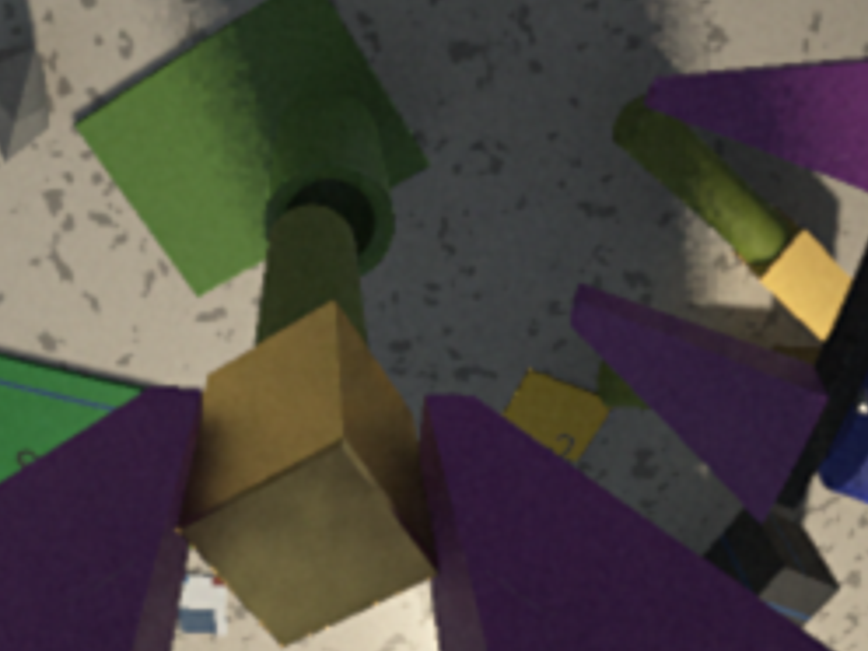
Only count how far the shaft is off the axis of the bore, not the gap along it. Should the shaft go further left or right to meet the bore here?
right
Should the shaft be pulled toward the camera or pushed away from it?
pushed
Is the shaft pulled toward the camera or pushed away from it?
pulled
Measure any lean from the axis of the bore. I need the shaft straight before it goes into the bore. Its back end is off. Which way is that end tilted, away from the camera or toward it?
Toward the camera.
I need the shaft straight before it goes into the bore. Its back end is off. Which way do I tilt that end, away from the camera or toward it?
Away from the camera.
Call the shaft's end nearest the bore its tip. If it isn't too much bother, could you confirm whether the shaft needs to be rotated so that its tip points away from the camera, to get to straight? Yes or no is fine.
No
